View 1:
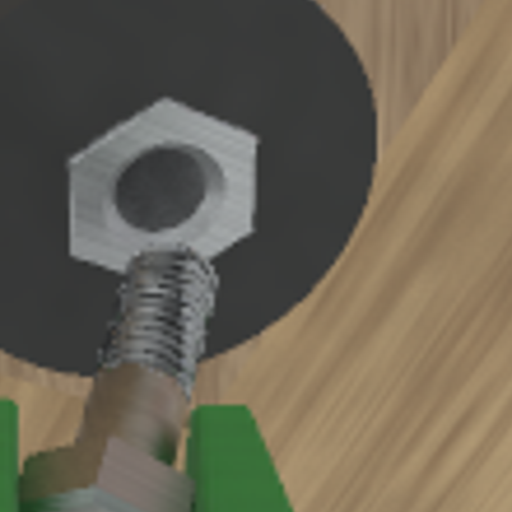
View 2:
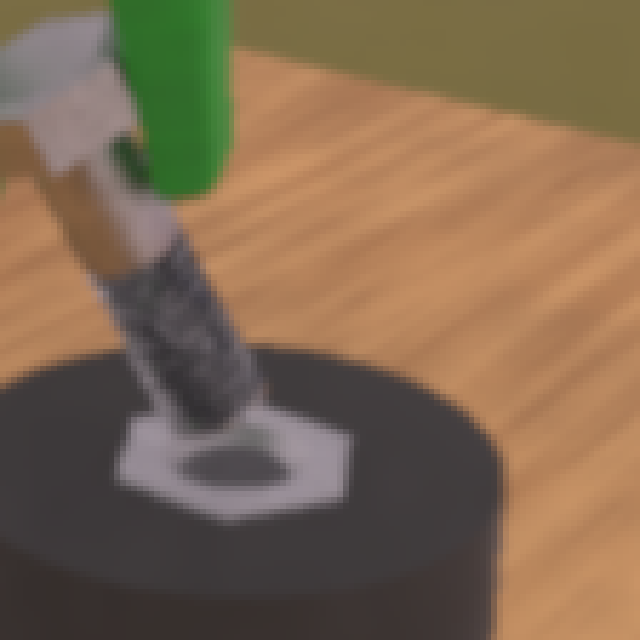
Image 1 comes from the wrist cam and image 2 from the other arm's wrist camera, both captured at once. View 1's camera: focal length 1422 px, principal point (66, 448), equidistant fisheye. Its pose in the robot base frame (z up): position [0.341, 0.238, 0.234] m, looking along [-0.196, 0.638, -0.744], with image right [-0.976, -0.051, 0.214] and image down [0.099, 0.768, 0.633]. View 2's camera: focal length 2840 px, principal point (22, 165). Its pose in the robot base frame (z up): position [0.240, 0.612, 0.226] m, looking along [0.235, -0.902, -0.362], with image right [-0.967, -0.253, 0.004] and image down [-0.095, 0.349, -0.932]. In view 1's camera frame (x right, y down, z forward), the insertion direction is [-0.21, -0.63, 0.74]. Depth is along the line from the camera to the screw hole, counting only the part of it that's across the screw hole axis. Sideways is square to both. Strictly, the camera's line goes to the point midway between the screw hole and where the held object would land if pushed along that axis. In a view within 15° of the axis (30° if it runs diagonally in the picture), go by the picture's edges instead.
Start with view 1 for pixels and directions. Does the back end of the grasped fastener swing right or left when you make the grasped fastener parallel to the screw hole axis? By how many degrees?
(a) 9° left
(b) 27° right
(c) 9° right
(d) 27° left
b

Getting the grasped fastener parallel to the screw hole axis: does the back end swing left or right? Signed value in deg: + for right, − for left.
27

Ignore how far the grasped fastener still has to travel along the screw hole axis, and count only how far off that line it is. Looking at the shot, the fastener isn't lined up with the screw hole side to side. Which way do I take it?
Right

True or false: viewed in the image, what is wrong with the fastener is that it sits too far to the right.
False

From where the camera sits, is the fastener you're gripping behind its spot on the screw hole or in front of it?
Behind

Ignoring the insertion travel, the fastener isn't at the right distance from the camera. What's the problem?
It's too far from the camera.
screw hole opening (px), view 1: (165, 198)
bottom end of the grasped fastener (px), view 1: (172, 275)
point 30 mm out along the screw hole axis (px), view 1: (235, 329)
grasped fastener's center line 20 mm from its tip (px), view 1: (142, 386)
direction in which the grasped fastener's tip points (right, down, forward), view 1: [0.23, -0.74, 0.64]
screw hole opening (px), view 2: (234, 455)
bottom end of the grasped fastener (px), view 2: (218, 407)
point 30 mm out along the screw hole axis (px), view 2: (243, 208)
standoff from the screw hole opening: 8.8 mm
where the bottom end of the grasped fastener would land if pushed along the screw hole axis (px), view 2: (216, 479)
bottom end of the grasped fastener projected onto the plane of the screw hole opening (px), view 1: (154, 239)
